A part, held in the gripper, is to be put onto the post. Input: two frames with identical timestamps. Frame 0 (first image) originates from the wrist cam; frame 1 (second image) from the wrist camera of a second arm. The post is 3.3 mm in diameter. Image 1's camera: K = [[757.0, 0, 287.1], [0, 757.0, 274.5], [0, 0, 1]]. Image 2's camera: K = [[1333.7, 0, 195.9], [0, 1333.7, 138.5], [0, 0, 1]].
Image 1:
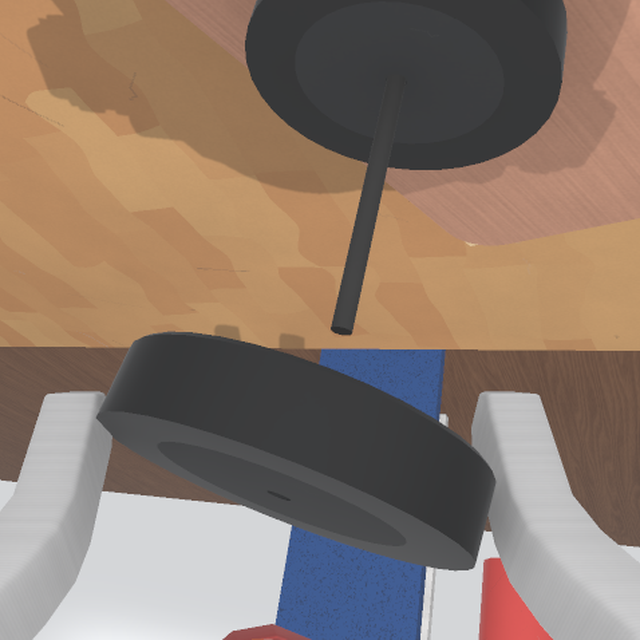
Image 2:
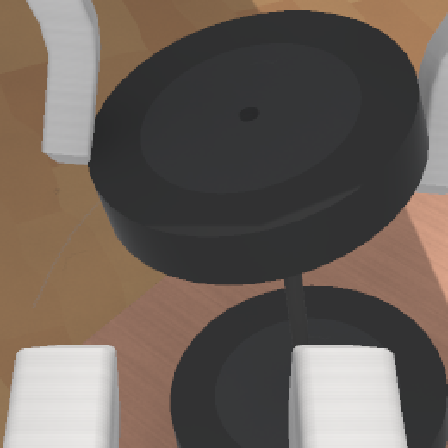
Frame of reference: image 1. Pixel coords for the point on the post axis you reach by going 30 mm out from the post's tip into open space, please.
x=296, y=534
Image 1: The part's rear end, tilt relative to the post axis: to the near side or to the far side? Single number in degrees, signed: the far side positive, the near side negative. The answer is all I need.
-0.4
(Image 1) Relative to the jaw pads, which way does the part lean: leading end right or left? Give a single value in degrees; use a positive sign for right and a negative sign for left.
20.4
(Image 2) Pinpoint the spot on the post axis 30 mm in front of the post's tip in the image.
x=267, y=83
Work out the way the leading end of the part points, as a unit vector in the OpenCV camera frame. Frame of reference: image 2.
[0.26, 0.74, 0.62]
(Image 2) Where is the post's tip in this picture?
x=284, y=216
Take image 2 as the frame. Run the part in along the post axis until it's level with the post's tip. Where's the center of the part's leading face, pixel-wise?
x=272, y=224
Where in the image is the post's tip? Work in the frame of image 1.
x=341, y=331
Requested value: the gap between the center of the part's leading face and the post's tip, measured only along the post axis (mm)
14.0 mm
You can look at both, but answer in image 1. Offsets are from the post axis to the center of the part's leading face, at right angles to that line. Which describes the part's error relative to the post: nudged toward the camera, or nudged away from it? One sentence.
It's nudged away from the camera.
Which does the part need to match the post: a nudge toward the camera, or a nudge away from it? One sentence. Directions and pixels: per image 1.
It needs a nudge toward the camera.
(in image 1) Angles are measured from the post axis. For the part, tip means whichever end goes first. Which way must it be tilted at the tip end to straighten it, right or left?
left
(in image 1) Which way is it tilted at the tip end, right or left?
right
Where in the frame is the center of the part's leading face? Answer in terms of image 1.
x=306, y=420
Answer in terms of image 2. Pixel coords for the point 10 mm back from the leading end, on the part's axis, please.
x=251, y=120
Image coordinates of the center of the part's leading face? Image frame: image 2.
x=264, y=165
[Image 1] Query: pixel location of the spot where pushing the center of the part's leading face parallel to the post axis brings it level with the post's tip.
x=326, y=332
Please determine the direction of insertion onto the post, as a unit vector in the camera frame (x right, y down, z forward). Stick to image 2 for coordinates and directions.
[0.13, 0.75, 0.65]
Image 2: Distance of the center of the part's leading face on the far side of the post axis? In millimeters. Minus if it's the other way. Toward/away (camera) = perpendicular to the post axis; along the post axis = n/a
-1.6
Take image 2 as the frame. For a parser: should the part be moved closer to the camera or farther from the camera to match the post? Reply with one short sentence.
It should be moved farther from the camera.
